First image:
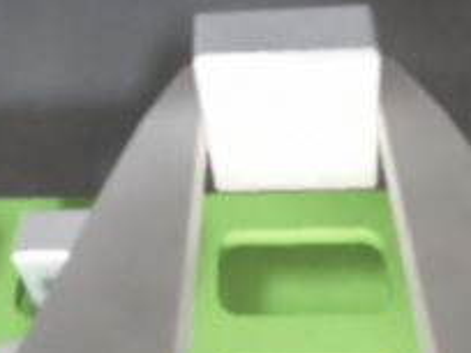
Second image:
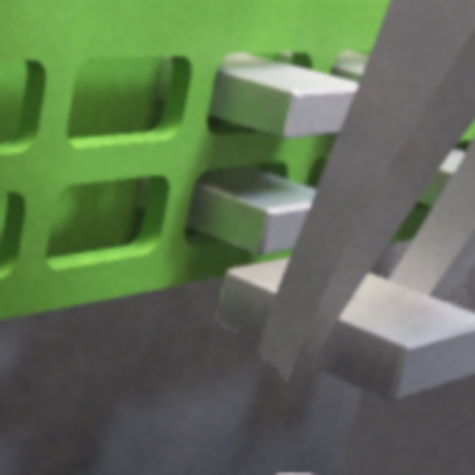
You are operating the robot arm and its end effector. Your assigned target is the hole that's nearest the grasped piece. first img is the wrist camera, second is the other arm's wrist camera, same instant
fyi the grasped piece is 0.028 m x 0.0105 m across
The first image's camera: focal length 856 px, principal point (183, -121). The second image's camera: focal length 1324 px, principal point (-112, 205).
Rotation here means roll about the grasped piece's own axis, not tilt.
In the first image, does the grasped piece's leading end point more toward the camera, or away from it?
away

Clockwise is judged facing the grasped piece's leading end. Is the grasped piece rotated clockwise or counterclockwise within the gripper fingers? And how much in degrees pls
0°

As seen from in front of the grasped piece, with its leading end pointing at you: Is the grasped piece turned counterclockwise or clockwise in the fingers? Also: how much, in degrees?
0°
